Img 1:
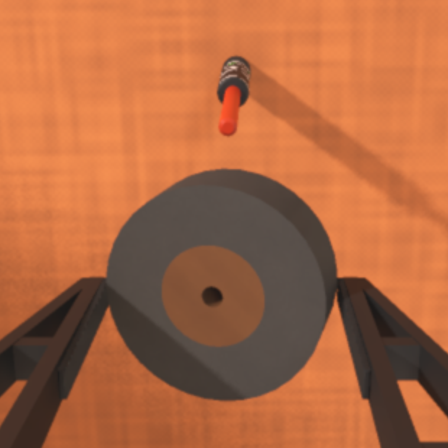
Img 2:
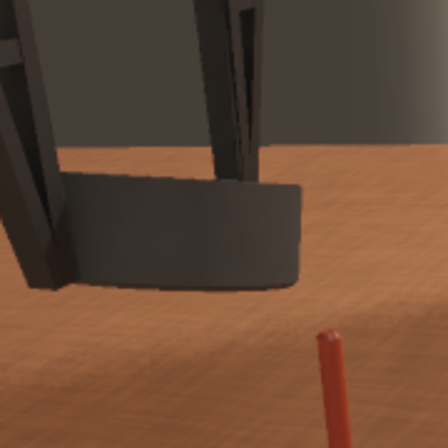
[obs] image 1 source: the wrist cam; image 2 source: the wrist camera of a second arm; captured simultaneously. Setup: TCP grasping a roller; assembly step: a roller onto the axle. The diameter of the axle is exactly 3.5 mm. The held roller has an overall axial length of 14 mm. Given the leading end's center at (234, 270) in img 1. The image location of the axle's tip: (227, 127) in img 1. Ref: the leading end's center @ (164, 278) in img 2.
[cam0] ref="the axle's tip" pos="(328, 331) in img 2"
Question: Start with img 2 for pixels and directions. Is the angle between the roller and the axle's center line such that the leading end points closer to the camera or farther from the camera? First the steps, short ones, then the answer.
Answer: If it were straight, the roller would be seen about 75° from end-on
It's seen about 85° from end-on
Its rear end leans 85 - 75 = 10° farther from the camera, so its leading end points closer to the camera
=> closer

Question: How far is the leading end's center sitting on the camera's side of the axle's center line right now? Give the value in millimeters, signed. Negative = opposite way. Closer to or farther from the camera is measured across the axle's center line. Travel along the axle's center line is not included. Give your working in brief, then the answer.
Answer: Img 2: leading end at (164, 278), axle at (328, 331)
Img 1: leading end at (234, 270), axle at (227, 127)
Let g be the gap along the axis, d the offset away from img 2's camera, and s the offset to the right in img 2
s ≈ -22.1 mm
In img 2 it looks 10.0 mm out along the axis: 0.95 g + 0.31 d + 0.02 s = 10.0
In img 1 it looks 5.1 mm across the axis (right is positive): -0.74 d - 0.67 s = 5.1
Solving: g = 6.7 mm, d = 13.1 mm
=> -13.1

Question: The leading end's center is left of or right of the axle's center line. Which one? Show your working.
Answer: Leading end at (164, 278), axle at (328, 331)
Gap along the axis ≈ 6.7 mm
Pushed straight on, it lands at (171, 323)
Its miss has a component of 153.6 px left
Scale that way ≈ 6.96 px/mm
Offset = 153.6 / 6.96 = 22.1 mm
=> left
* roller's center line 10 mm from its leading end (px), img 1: (218, 288)
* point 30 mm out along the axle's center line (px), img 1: (221, 169)
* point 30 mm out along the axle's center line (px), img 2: (304, 101)
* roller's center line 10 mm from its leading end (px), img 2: (164, 206)
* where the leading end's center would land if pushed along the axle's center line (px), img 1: (234, 257)
